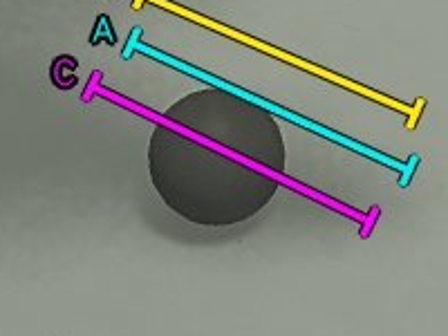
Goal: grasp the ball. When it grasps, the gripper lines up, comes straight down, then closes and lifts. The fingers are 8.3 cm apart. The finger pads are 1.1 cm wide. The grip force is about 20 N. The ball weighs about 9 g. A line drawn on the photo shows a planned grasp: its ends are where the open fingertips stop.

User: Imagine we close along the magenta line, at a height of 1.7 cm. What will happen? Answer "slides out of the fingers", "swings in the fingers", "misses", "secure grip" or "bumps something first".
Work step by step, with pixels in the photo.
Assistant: Open fingertips: (91, 86) and (369, 221)
Way in: clear.
The fingers overlap it by 1.4 cm from their tips.
Width at the pads: 2.9 cm
Once gripped, the pads press on it about 10° from head-on.
Weight: about 9 g
Center of mass: (216, 156), 0.1 cm horizontally from the middle of where it's gripped
The pads can hold that.
Answer: secure grip
